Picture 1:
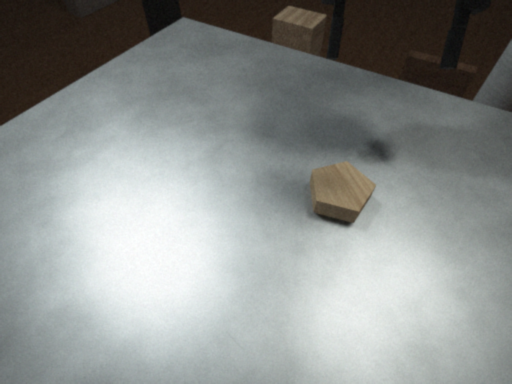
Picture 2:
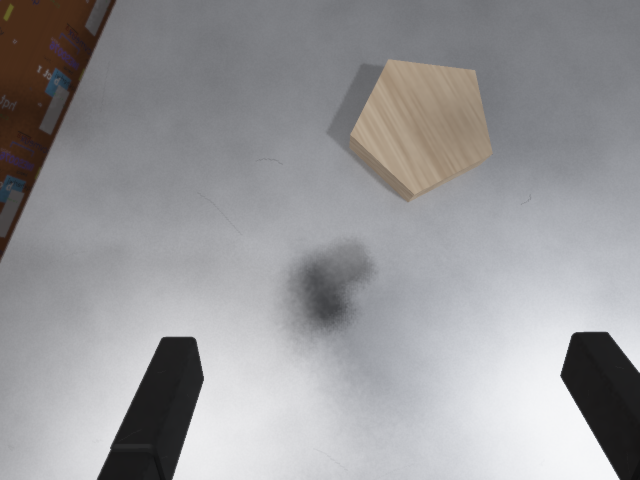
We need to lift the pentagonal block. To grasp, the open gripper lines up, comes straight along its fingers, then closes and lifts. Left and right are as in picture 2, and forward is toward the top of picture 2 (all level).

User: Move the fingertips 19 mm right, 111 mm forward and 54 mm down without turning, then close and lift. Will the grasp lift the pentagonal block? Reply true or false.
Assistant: false

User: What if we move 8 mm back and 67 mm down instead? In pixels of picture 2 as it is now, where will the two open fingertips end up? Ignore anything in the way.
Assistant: (249, 354) and (481, 351)

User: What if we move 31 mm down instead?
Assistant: (228, 344) and (516, 341)

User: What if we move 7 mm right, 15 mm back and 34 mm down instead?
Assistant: (251, 390) and (536, 388)

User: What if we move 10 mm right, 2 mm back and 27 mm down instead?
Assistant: (259, 351) and (557, 348)

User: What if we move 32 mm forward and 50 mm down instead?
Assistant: (242, 249) and (492, 244)

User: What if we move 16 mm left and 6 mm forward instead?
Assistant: (139, 334) and (497, 330)

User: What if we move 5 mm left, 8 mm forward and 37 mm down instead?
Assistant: (217, 317) and (491, 313)

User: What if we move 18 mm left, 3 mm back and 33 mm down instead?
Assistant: (174, 351) and (456, 348)
